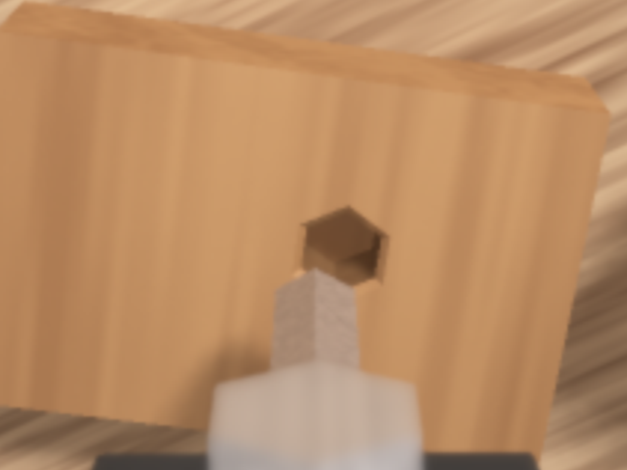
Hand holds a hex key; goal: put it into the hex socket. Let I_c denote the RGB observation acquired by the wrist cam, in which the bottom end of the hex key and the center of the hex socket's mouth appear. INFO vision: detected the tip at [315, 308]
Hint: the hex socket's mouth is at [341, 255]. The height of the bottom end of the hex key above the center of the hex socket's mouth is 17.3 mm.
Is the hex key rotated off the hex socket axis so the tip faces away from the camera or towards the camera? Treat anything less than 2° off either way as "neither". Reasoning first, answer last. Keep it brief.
Tip at [315, 308]
20 mm back along its center line: [315, 405]
If it were straight, that would be at [315, 405]
The difference has a component of 0.0 px away from the camera
At about 11.95 px/mm, that's 0.0 / 11.95 = 0.0 mm
Its back end leans asin(0.0 / 20) = 0° that way
Answer: neither
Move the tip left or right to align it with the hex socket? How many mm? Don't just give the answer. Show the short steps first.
Tip at [315, 308], hex socket at [341, 255]
Gap along the axis ≈ 17.3 mm
Pushed straight in, it lands at [314, 244]
Its miss has a component of 25.8 px left
Scale that way ≈ 10.13 px/mm
Offset = 25.8 / 10.13 = 2.5 mm
Answer: 2.5 mm right
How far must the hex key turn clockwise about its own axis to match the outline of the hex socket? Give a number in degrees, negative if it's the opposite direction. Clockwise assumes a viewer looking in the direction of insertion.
8
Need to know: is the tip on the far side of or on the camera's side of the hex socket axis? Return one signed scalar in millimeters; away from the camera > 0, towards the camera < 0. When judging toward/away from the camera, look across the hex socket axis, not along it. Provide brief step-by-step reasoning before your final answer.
Tip at [315, 308], hex socket at [341, 255]
Gap along the axis ≈ 17.3 mm
Pushed straight in, it lands at [314, 244]
Its miss has a component of 12.3 px towards the camera
Scale that way ≈ 9.56 px/mm
Offset = 12.3 / 9.56 = 1.3 mm
Answer: -1.3
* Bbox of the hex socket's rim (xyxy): [301, 216, 381, 294]
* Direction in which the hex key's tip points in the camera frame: [-0.02, -0.34, 0.94]
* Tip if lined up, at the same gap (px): [344, 321]
